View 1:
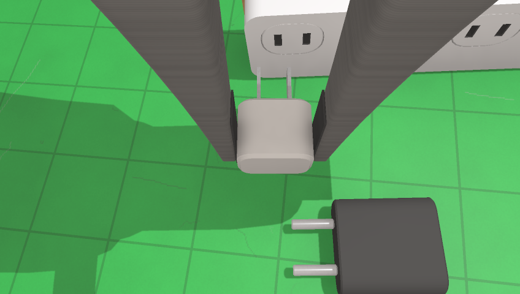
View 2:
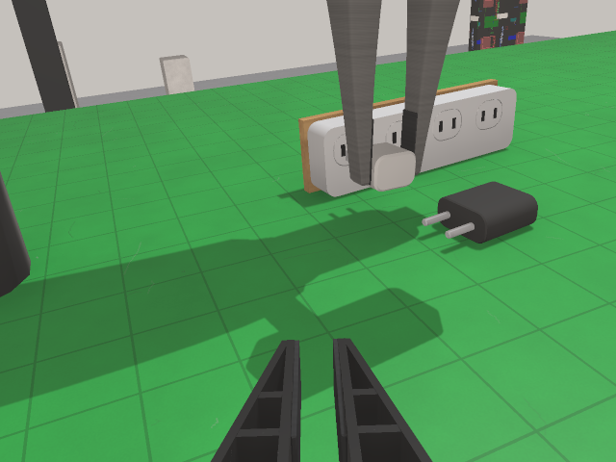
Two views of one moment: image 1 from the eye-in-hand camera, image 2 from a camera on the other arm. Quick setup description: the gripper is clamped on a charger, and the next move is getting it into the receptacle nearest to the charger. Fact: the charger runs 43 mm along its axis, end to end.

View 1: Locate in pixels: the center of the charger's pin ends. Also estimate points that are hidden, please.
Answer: [273, 70]
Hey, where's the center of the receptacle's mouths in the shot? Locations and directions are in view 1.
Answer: [292, 39]
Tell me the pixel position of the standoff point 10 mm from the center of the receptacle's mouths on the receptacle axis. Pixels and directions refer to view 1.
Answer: [292, 58]
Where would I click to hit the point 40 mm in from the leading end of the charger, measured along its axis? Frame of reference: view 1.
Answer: [274, 158]
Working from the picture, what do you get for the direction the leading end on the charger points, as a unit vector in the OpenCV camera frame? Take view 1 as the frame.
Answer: [0.00, -0.93, 0.37]
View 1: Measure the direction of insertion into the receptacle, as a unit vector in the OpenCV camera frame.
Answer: [0.00, -0.93, 0.37]
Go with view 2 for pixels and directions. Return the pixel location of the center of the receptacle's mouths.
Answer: [351, 148]
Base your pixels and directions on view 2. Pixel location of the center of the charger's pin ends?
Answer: [354, 153]
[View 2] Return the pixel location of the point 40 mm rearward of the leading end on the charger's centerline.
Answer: [393, 170]
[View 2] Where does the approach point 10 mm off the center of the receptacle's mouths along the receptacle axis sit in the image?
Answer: [359, 152]
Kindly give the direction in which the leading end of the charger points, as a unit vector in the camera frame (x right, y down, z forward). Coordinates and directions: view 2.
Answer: [-0.49, -0.36, 0.80]
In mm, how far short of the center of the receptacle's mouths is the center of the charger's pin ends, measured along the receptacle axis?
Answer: 17.4 mm
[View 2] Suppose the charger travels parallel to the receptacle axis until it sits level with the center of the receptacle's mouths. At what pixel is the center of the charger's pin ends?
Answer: [340, 147]
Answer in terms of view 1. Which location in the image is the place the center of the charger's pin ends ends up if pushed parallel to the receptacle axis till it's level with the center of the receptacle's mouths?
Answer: [273, 36]
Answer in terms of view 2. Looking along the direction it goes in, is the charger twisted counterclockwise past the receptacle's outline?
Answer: No.
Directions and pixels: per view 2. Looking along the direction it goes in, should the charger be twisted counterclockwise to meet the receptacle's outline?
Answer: Yes.
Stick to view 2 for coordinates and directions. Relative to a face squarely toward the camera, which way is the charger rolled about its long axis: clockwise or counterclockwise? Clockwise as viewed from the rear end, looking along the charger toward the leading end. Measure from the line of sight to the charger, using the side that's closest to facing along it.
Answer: counterclockwise
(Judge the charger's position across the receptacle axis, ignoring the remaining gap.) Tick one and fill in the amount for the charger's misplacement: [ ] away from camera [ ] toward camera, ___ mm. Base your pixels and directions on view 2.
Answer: Toward camera, 8.6 mm
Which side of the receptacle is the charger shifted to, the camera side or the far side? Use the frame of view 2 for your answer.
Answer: The camera side, 8.6 mm.
